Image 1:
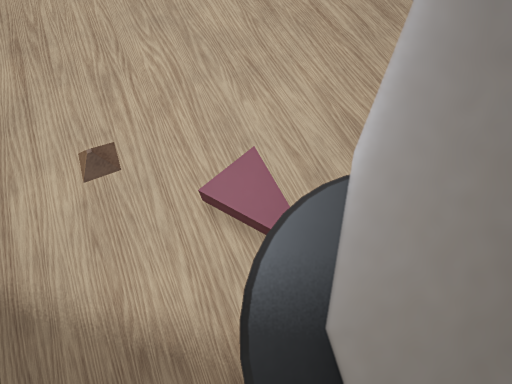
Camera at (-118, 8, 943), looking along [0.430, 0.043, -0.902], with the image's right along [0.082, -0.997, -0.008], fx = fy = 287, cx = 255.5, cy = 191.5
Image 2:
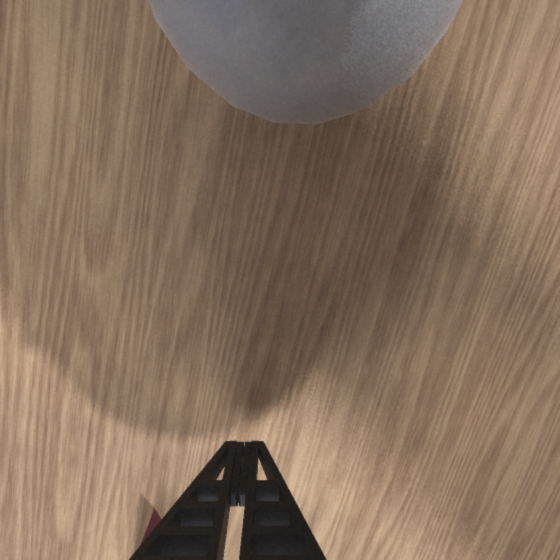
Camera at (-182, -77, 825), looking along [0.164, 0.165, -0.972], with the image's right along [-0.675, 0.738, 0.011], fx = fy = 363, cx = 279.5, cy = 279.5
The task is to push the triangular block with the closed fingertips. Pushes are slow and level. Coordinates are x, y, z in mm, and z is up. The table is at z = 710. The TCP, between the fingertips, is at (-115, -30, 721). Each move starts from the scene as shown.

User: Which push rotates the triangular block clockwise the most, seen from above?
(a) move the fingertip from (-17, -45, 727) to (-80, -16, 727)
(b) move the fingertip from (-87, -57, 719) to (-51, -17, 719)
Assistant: (a)

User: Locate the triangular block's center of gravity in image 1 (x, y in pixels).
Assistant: (254, 198)
